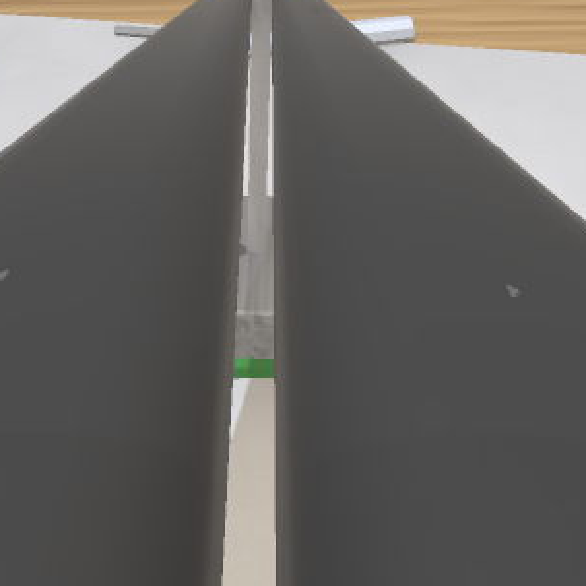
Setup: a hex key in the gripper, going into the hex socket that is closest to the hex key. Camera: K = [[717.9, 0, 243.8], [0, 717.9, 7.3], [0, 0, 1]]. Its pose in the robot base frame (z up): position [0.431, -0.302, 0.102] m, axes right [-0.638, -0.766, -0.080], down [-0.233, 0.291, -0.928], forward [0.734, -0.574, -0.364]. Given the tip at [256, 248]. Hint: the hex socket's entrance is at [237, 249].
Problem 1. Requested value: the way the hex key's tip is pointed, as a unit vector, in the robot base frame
[0.06, 0.07, -1.00]

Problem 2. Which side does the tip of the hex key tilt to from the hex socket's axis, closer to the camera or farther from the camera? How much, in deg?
0 degrees

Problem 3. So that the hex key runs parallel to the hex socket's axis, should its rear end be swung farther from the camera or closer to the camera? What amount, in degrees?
0 degrees
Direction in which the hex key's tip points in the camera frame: [-0.01, 0.93, 0.36]

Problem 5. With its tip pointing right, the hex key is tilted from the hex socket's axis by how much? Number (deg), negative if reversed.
-1

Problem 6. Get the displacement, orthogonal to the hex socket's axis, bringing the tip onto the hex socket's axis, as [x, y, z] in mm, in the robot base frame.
[2.2, 2.8, 0.3]
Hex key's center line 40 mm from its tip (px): [260, 51]

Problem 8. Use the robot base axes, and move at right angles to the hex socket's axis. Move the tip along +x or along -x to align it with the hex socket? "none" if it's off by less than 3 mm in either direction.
none
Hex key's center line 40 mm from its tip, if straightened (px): [256, 51]

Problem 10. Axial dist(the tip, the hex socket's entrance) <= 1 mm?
Yes
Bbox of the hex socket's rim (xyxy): [226, 241, 247, 256]
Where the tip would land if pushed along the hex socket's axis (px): [256, 248]
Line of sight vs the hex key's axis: 50 degrees

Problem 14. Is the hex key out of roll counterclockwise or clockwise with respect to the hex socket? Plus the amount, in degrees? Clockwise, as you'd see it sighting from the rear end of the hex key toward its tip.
Unclear from this view: somewhere between 29 degrees clockwise and 5 degrees counterclockwise. A closer look or another angle would help.
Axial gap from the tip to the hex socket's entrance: 0.2 mm
